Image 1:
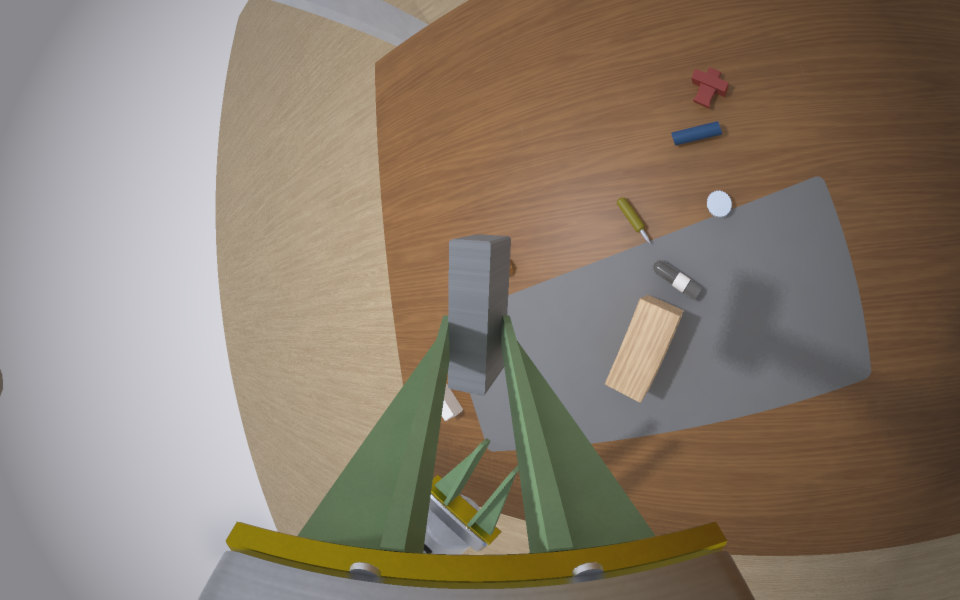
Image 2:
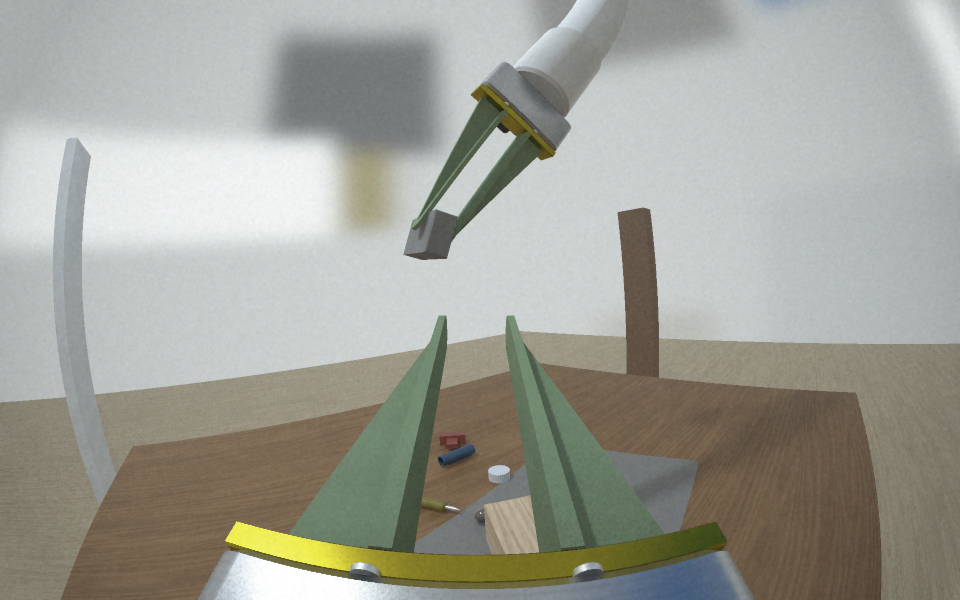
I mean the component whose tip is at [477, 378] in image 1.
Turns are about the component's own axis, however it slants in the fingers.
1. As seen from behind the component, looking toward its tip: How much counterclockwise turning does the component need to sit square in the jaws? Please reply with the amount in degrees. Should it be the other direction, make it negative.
20
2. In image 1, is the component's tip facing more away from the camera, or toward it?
away
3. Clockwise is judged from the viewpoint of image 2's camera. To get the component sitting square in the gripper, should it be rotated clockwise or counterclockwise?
clockwise
